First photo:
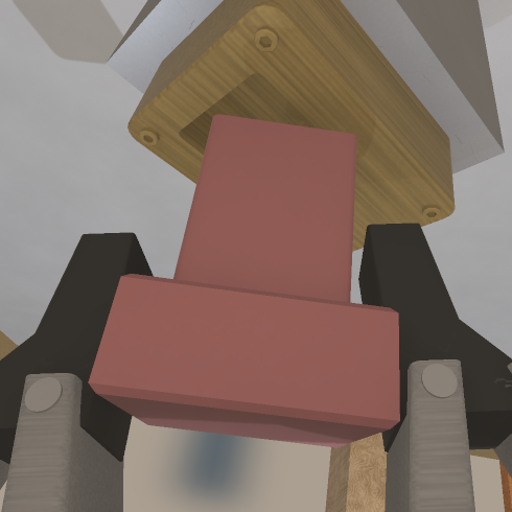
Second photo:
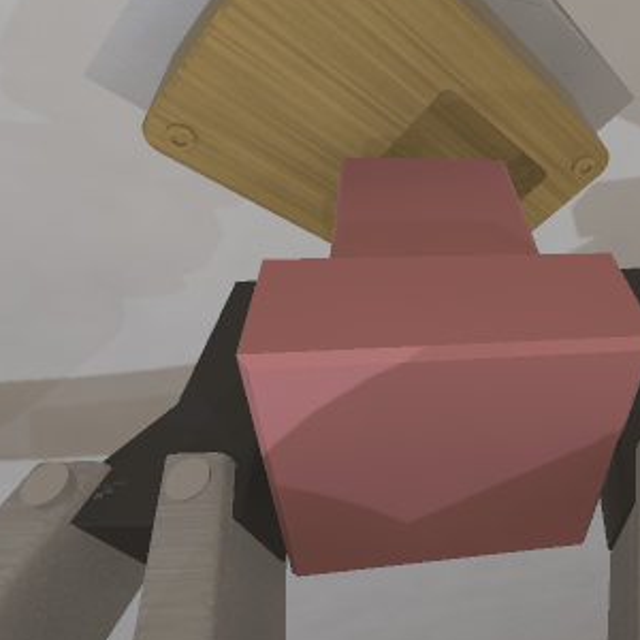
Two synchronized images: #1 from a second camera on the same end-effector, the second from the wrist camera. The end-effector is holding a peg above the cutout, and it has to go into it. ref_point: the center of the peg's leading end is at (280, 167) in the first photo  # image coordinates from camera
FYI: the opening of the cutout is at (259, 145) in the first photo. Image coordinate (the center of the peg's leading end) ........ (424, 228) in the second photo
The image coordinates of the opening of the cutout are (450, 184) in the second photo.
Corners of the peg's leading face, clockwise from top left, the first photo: (212, 113), (358, 134), (332, 210), (218, 194)
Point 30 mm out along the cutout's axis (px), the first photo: (231, 248)
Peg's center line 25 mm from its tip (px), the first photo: (265, 271)
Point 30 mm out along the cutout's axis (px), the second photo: (479, 292)
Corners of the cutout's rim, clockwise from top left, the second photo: (447, 85), (550, 174), (452, 260), (344, 194)
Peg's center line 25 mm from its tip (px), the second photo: (434, 316)
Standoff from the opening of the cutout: 9.2 mm
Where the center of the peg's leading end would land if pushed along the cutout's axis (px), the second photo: (418, 199)
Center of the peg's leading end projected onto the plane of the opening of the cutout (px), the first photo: (286, 139)

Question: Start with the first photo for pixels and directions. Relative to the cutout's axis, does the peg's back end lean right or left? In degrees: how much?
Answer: 4.3 degrees right

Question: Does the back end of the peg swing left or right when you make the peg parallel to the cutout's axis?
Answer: Left

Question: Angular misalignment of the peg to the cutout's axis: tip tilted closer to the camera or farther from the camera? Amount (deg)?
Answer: 6.5 degrees closer

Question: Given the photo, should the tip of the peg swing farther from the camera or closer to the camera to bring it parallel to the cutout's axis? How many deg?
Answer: 6.5 degrees farther

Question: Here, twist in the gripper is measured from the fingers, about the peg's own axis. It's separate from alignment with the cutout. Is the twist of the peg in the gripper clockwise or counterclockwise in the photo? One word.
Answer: clockwise

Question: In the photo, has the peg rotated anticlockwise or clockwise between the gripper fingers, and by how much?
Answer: It has rotated 6.5° clockwise between the fingers.

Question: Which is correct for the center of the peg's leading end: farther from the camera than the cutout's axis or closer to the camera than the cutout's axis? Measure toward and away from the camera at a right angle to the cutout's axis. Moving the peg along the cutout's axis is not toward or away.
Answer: Closer

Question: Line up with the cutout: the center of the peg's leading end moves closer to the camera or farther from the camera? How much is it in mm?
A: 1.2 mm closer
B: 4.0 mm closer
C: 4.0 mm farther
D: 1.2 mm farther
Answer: C
